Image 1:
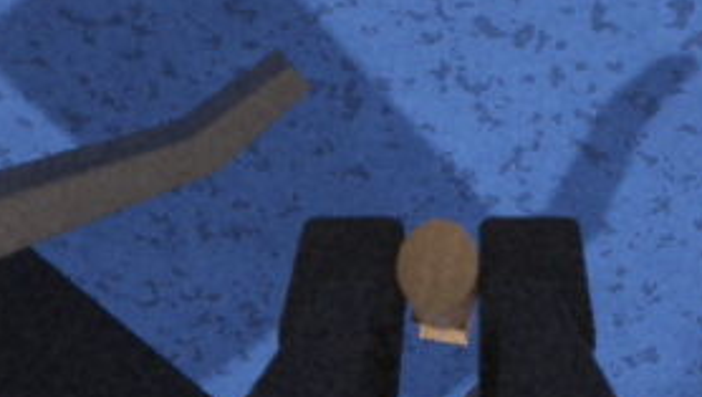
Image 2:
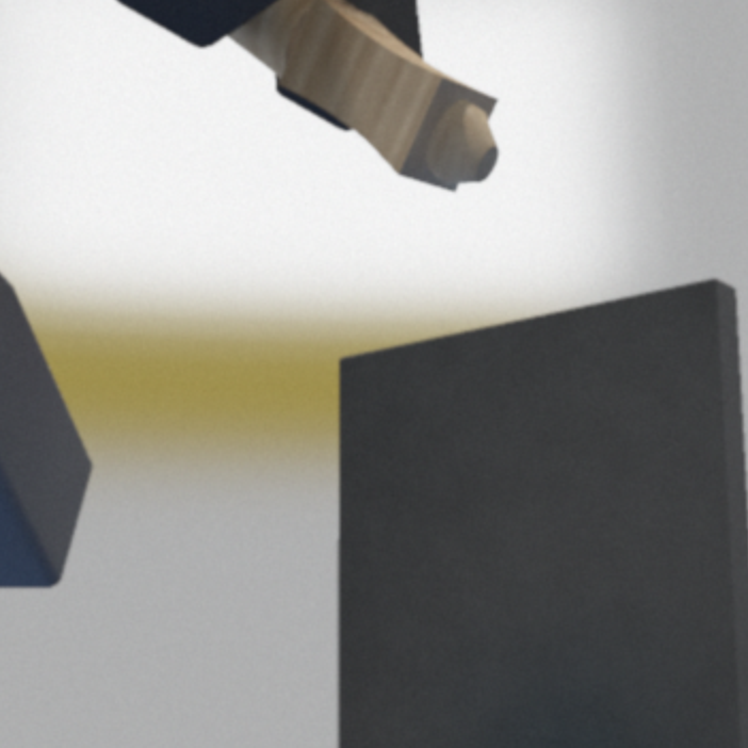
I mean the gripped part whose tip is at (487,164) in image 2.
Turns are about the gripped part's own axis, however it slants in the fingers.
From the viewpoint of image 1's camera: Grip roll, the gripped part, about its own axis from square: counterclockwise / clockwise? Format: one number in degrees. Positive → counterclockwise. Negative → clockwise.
-10
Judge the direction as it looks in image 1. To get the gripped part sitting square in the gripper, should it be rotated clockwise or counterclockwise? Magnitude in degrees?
10° counterclockwise
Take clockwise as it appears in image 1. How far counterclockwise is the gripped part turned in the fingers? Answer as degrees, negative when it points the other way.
-10
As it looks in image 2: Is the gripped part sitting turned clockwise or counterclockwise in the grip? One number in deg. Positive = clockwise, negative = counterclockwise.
-10
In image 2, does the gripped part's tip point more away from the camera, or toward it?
Toward
